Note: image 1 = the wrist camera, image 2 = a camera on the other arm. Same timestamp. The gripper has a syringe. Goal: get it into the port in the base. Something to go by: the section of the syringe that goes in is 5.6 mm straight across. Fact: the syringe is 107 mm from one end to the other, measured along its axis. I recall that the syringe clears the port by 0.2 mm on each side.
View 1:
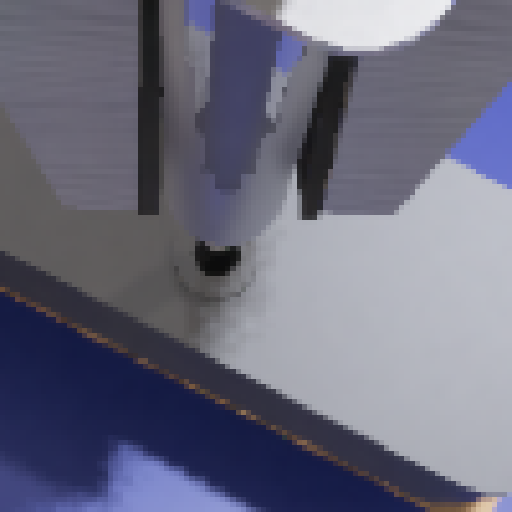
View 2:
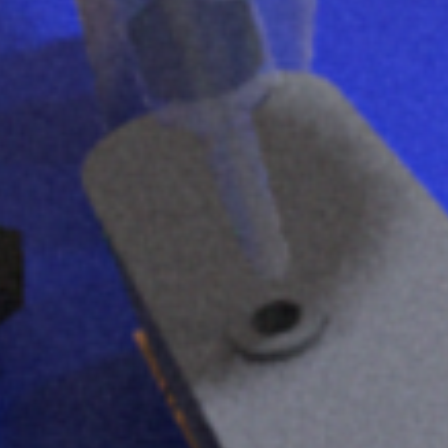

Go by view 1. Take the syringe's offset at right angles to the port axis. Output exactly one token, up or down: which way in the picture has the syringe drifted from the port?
up
